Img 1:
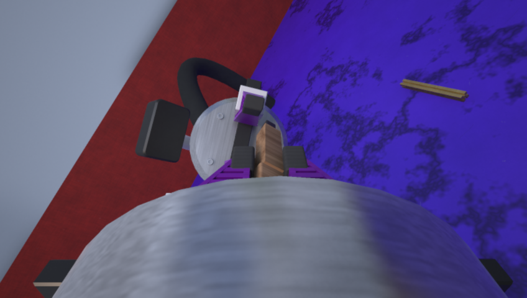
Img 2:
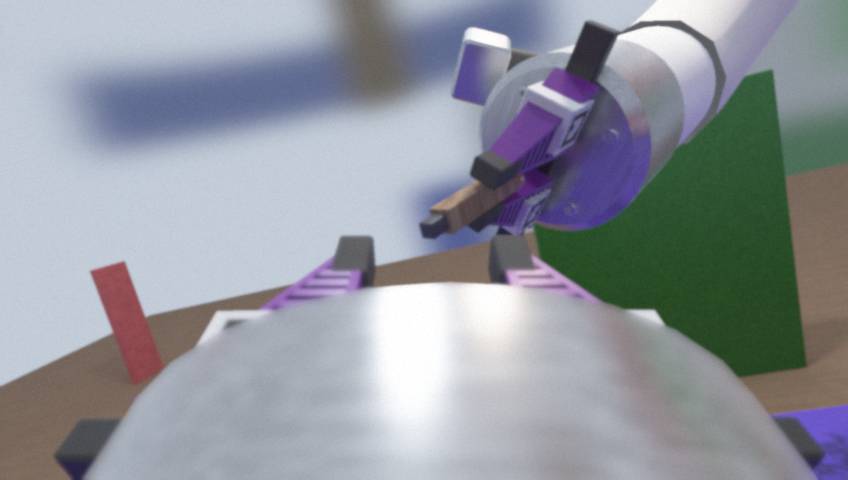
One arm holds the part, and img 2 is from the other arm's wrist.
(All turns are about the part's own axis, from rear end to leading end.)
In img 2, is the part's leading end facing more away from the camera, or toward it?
Toward
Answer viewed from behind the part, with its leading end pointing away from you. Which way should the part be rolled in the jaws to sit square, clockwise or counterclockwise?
Counterclockwise
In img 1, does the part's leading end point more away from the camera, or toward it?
Away
